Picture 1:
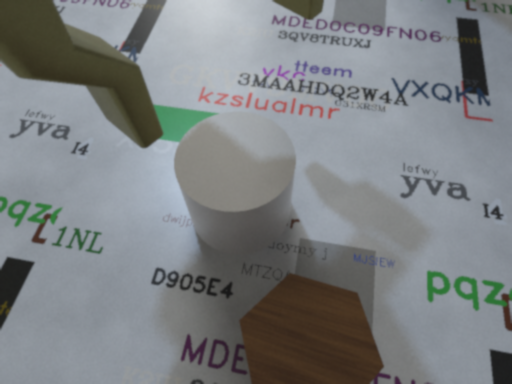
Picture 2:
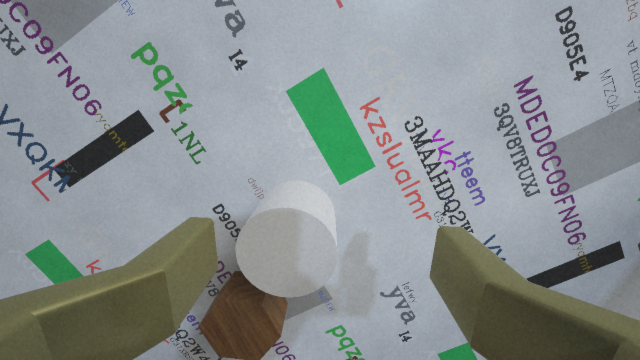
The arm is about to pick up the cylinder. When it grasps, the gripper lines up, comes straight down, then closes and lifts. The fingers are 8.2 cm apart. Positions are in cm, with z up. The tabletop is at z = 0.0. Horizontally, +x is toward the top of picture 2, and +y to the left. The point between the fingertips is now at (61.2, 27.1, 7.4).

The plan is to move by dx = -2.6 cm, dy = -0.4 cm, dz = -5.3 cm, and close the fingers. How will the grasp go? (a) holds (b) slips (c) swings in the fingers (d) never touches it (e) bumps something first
e

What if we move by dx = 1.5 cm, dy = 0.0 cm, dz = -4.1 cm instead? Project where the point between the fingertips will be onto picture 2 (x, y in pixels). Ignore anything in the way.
(325, 179)

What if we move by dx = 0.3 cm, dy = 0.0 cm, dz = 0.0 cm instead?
(323, 242)

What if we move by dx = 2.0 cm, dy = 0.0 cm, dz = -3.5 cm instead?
(325, 174)

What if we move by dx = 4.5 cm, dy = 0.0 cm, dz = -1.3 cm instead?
(324, 124)

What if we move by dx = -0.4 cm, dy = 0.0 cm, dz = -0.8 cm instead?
(323, 248)

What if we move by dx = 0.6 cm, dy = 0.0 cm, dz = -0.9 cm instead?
(324, 225)

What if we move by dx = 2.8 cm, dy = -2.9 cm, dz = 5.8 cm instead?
(548, 310)
